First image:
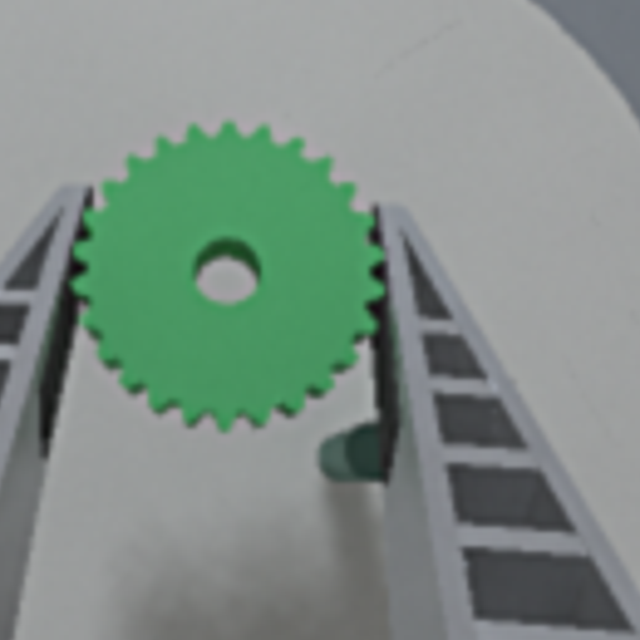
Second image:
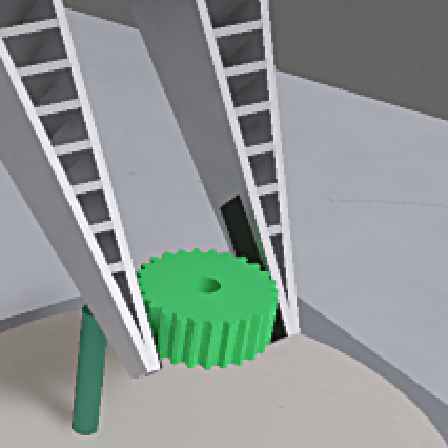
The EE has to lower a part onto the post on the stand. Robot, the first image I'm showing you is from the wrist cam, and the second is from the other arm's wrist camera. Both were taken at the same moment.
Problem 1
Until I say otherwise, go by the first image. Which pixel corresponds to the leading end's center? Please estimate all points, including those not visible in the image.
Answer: [226, 288]
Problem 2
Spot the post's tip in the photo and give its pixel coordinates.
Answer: [374, 451]
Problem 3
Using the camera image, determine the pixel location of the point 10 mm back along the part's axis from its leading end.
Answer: [227, 272]
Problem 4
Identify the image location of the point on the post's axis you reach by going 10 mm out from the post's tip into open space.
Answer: [387, 448]
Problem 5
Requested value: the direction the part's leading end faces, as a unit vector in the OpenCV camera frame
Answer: [0.05, 0.19, 0.98]
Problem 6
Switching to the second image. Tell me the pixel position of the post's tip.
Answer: [96, 309]
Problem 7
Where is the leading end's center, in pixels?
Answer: [198, 329]
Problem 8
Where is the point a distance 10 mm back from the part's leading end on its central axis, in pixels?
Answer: [204, 291]
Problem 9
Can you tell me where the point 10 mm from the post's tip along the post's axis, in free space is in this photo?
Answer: [100, 272]
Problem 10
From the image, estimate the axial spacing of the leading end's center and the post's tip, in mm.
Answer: 0.1
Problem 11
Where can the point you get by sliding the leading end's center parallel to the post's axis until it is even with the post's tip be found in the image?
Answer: [198, 330]
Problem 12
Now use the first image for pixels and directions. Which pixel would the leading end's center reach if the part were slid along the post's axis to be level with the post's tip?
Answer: [226, 289]
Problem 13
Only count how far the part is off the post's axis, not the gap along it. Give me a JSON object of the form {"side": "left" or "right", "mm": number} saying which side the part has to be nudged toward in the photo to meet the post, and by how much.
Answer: {"side": "right", "mm": 15.2}
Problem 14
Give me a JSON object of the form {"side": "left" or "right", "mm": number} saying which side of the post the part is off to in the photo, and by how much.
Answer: {"side": "left", "mm": 15.2}
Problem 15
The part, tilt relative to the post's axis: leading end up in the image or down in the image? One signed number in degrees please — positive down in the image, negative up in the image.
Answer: 0
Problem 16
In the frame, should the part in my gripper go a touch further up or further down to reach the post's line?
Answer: down
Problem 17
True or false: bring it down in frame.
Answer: True
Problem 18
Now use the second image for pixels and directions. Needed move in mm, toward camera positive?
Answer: -4.0 mm
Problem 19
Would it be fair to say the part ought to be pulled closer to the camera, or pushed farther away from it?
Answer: pushed
